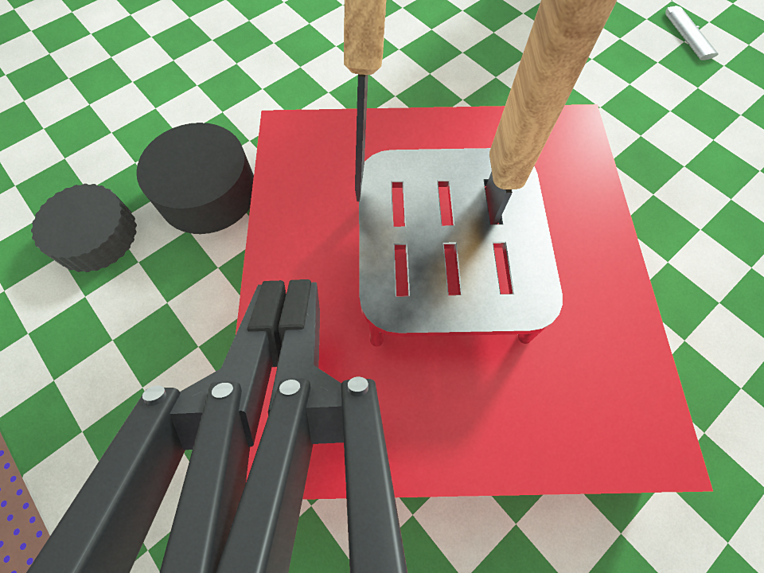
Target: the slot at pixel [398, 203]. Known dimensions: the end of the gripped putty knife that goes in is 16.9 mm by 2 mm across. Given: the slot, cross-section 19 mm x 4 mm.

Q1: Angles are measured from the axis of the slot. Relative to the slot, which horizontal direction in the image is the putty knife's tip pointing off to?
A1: Left
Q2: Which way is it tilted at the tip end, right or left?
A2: left
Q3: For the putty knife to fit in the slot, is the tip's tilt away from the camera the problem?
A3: No
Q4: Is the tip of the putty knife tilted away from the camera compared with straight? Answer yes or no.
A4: no
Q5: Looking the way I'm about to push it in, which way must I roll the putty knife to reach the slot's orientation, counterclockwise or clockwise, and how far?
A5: Counterclockwise, 5°.
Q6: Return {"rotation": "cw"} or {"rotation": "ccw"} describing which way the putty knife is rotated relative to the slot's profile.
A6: {"rotation": "cw"}
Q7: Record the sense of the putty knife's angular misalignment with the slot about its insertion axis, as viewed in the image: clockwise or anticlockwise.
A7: clockwise
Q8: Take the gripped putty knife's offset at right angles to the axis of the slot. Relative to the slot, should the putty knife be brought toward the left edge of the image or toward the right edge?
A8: It should be brought toward the right edge.
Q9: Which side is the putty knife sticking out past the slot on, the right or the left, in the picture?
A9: left
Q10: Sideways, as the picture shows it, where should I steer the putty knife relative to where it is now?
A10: Further right
